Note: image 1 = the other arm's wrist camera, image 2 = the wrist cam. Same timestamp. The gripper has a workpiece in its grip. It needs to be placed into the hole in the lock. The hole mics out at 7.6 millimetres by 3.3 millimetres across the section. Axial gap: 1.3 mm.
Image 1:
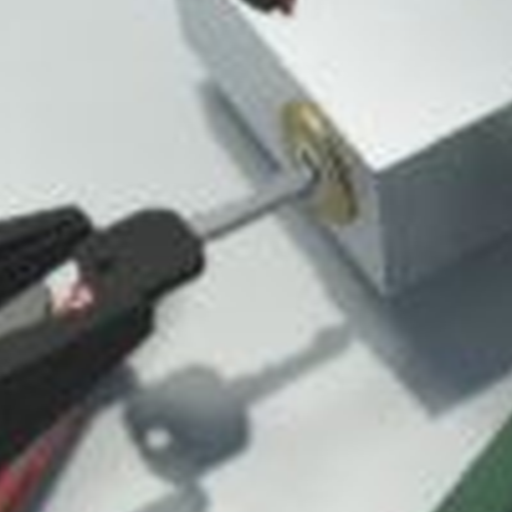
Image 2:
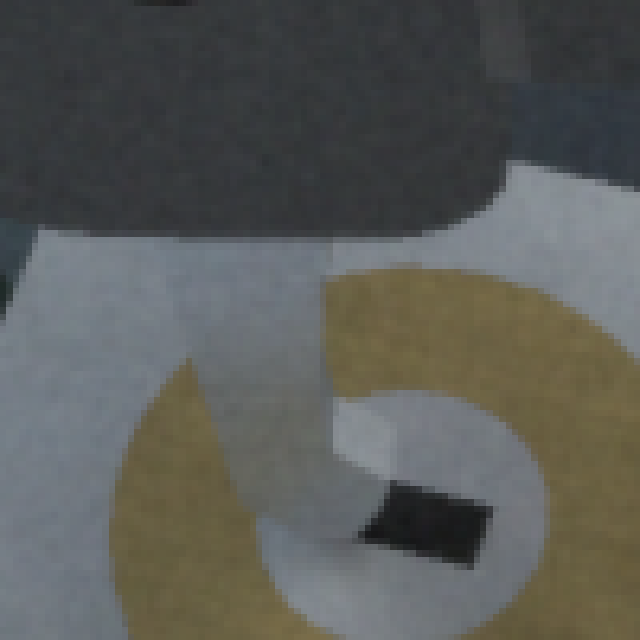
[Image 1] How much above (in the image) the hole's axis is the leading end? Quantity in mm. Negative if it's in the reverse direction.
-1.5
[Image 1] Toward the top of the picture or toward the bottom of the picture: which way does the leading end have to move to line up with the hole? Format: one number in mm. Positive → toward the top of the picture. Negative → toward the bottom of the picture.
1.5
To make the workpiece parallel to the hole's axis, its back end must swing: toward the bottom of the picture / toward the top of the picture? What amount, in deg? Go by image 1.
Down, 1°
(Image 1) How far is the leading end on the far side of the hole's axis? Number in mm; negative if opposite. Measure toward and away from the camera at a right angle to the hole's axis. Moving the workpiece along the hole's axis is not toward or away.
-2.6
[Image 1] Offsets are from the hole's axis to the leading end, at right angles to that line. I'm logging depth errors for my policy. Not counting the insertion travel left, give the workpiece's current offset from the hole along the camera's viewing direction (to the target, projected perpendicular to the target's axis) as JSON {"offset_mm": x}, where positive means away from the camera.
{"offset_mm": -2.6}
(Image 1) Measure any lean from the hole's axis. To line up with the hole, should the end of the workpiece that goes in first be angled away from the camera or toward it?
toward
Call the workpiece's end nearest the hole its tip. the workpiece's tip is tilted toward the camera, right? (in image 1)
no
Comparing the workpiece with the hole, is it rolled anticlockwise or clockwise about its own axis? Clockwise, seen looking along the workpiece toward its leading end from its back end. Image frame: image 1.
Anticlockwise
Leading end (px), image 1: [313, 174]
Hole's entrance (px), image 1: [312, 166]
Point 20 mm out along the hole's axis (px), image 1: [222, 212]
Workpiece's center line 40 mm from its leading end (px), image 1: [127, 263]
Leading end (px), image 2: [332, 510]
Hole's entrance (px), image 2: [403, 518]
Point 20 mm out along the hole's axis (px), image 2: [353, 276]
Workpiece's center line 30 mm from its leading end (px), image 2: [226, 148]
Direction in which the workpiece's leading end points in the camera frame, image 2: [0.02, 0.36, 0.93]
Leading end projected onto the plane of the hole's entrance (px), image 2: [336, 524]
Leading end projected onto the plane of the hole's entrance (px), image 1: [319, 171]
